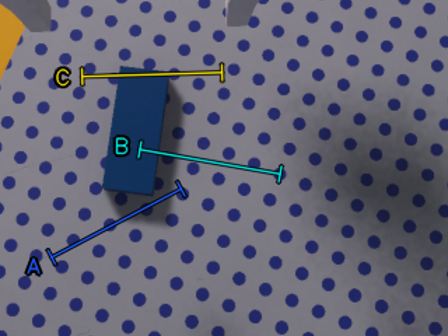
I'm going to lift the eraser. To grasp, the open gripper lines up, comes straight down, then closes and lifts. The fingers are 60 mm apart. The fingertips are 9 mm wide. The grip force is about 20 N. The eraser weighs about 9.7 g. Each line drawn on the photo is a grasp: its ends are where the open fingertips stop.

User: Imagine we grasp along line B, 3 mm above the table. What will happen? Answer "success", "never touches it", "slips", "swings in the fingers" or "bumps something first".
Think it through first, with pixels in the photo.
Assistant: Open fingertips: [139, 149] and [280, 174]
Way in: a finger hits the eraser at [134, 157].
Answer: bumps something first
